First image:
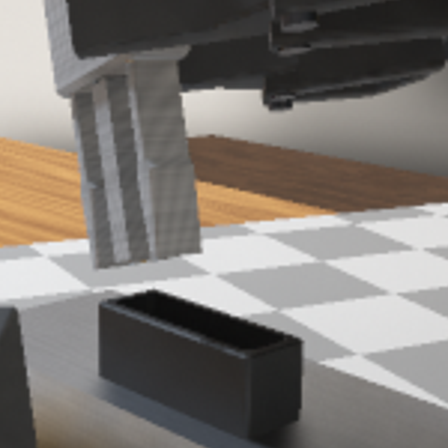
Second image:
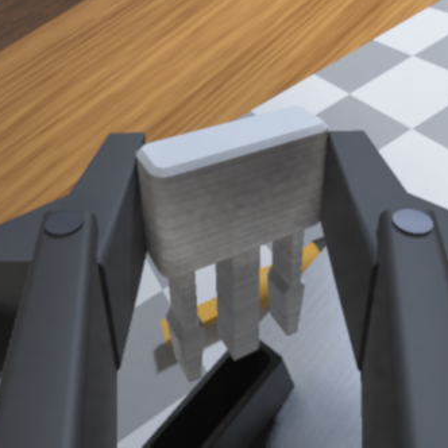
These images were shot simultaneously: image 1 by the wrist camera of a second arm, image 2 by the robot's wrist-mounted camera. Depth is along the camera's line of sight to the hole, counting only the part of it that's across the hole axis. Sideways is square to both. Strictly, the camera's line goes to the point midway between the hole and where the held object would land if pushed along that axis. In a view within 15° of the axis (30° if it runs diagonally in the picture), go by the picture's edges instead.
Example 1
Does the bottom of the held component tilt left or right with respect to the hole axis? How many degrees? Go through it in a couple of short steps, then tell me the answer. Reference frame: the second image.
Bottom at (237, 343)
50 mm back along its center line: (235, 133)
If it were straight, that would be at (149, 172)
The difference has a component of 96.3 px right
At about 6.18 px/mm, that's 96.3 / 6.18 = 15.6 mm
Its rear end leans asin(15.6 / 50) = 18° that way, so its bottom points left
Answer: Left, 18°

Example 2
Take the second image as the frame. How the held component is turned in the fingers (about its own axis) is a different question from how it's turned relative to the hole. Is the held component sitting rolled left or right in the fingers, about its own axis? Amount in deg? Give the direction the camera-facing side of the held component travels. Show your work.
Across its bottom, its midline runs from (181, 368) to (289, 319)
Square in the fingers, that would run from (176, 342) to (299, 343)
So it's rolled about 29° right
Answer: Right, 29°

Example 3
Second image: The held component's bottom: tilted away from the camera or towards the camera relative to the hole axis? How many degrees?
Towards, 1°

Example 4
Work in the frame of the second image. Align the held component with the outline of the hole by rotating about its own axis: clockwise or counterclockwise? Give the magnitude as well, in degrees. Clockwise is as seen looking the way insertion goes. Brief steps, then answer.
Across its bottom, its midline runs from (181, 368) to (289, 319)
Matched to the hole, that would run from (190, 381) to (278, 309)
So it's rolled about 15° clockwise
Answer: Counterclockwise, 15°

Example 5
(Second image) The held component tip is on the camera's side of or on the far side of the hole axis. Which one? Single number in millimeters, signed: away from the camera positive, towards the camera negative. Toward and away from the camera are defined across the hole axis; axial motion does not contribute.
3.6

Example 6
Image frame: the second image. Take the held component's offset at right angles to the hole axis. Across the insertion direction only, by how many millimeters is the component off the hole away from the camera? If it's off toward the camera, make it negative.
+3.6 mm
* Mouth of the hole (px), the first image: (197, 319)
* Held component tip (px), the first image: (145, 261)
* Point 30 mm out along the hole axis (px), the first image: (200, 116)
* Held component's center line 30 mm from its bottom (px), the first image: (118, 66)
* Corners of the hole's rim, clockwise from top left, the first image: (110, 301), (153, 291), (291, 338), (248, 351)
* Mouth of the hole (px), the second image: (211, 403)
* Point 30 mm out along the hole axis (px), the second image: (159, 323)
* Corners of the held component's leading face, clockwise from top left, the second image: (174, 355), (279, 308), (298, 331), (189, 383)
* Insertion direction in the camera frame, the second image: [0.30, 0.77, 0.57]
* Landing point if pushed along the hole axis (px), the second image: (246, 358)
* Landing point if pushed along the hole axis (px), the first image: (144, 302)

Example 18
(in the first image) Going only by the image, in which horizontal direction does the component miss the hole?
Leftward

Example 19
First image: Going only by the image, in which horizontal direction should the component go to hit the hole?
Rightward
